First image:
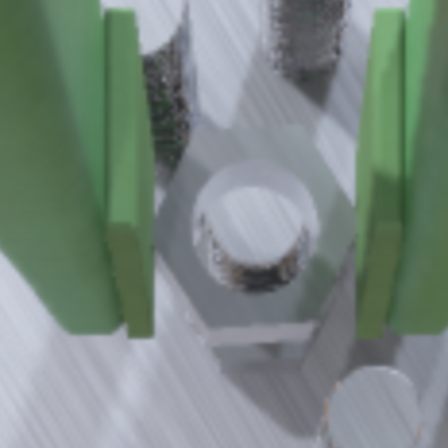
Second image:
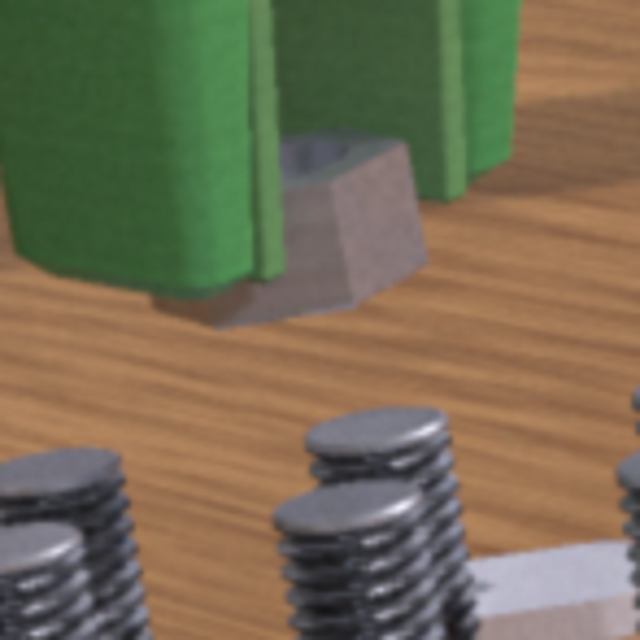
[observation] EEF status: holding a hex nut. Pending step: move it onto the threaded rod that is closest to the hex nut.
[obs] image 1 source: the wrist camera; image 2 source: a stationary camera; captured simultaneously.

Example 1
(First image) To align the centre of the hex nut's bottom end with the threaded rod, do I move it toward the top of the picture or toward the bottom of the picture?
Up
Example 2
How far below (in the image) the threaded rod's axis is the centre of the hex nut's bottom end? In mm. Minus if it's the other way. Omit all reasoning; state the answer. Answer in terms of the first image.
5.5
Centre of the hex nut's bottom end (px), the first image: (251, 250)
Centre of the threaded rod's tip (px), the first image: (256, 213)
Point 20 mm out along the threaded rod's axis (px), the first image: (254, 150)
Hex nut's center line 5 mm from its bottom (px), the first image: (253, 237)
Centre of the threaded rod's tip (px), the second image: (374, 424)
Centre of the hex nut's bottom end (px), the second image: (290, 289)
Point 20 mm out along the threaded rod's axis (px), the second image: (326, 127)
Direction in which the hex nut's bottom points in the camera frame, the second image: [0.17, 0.93, 0.32]
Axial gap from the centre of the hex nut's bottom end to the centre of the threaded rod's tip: 9.0 mm
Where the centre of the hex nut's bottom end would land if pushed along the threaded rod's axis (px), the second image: (312, 421)
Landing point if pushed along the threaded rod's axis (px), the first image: (252, 273)
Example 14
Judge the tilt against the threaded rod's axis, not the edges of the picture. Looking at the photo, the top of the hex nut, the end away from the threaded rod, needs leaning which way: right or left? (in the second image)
right
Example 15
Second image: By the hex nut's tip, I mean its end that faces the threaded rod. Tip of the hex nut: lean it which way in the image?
Left
